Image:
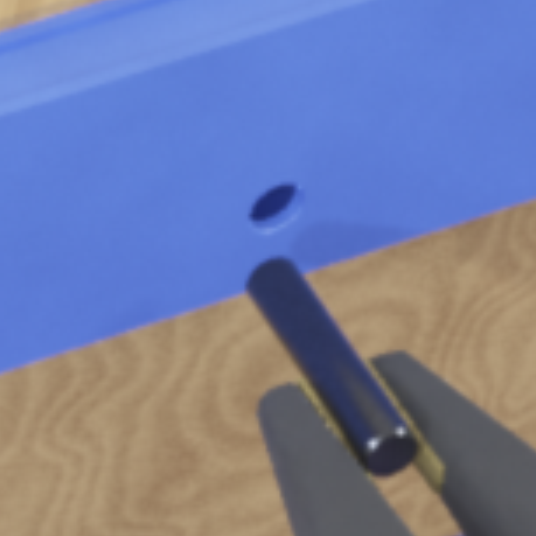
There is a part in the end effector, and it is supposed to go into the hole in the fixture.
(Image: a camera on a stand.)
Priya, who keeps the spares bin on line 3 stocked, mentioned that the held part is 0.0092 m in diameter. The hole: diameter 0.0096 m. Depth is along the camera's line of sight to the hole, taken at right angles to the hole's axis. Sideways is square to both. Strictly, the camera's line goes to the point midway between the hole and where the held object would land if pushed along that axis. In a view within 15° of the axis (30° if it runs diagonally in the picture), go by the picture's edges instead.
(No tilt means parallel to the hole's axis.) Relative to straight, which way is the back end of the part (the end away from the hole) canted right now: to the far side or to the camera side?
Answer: Camera side
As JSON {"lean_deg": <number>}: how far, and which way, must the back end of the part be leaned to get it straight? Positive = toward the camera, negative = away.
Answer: {"lean_deg": -10}
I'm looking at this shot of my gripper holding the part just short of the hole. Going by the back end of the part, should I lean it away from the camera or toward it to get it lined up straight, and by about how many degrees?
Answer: Away from the camera, 10°
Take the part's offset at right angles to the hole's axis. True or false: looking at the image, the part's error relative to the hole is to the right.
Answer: False
